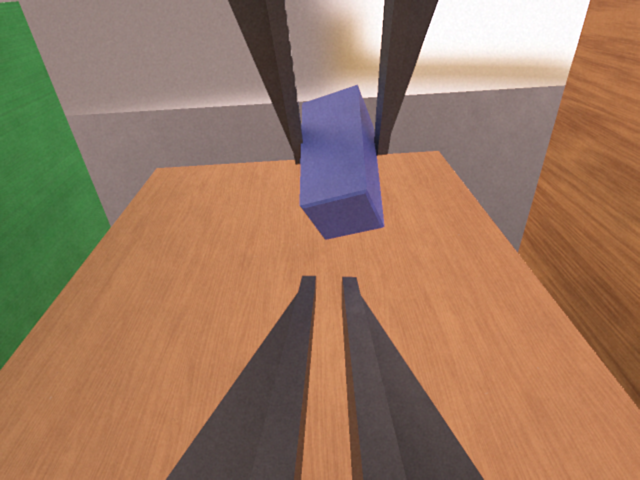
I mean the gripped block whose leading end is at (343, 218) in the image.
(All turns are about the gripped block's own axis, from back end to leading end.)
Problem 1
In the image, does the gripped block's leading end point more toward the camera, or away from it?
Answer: toward
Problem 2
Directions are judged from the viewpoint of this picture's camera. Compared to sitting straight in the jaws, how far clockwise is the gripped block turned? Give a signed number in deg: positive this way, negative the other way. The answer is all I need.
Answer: -18
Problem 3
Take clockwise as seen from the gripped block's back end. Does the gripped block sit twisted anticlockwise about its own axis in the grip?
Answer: no
